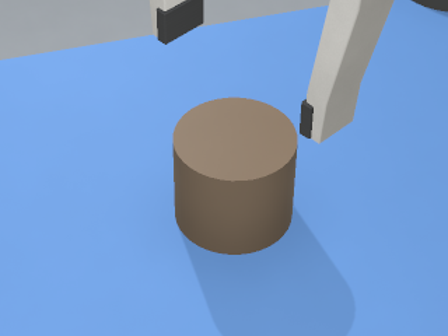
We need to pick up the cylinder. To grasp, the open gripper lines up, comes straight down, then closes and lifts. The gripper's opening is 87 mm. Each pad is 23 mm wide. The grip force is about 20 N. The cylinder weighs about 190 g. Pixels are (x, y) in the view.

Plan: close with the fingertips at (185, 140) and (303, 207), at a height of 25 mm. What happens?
It's held firmly, and lifts cleanly.
